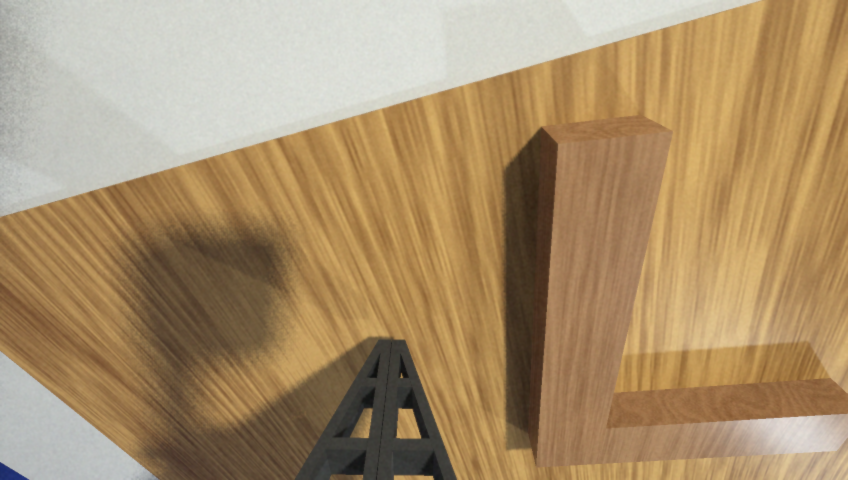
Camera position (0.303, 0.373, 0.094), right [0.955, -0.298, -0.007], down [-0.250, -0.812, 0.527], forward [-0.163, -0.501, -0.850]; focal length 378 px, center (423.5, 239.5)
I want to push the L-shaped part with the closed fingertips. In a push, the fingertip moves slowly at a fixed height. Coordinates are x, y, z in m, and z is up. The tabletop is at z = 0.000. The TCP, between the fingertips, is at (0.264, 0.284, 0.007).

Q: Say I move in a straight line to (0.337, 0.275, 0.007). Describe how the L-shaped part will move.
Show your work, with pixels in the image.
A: The push goes from (392, 349) to (625, 321).
In the image, it goes mostly right.
The center of mass is at (636, 372).
The push's line passes above the center of mass.
Pushing right, above the center of mass, turns it clockwise.
Answer: It slides, and turns clockwise by about 15° (seen from above).

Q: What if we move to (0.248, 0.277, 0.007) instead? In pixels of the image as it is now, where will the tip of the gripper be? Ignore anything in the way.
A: (355, 372)

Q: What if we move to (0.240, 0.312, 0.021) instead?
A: (271, 338)

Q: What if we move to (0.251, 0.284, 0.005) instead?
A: (355, 352)
